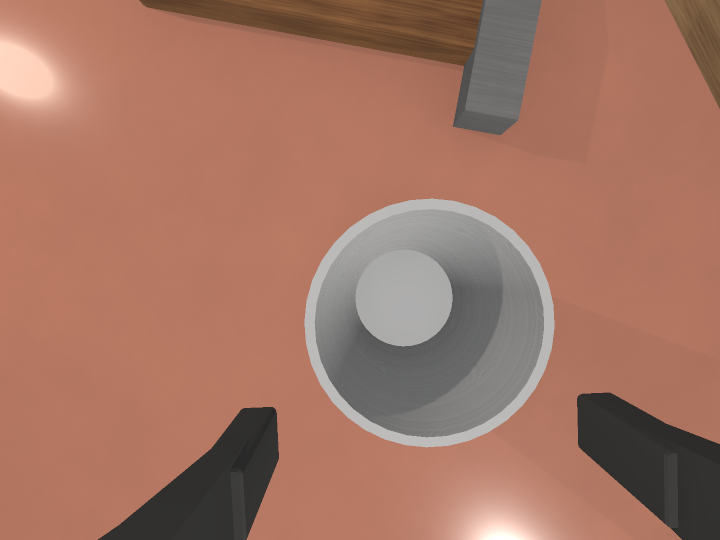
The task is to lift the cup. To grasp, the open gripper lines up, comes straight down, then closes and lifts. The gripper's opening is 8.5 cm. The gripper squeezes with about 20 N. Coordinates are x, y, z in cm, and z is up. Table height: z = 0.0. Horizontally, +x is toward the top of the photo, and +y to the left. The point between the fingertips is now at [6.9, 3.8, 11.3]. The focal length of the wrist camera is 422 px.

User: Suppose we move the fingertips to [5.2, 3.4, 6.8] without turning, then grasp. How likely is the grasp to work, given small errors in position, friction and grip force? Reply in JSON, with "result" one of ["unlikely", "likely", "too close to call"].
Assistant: {"result": "unlikely"}

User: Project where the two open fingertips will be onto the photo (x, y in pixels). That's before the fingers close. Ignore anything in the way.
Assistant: [311, 428] and [527, 419]
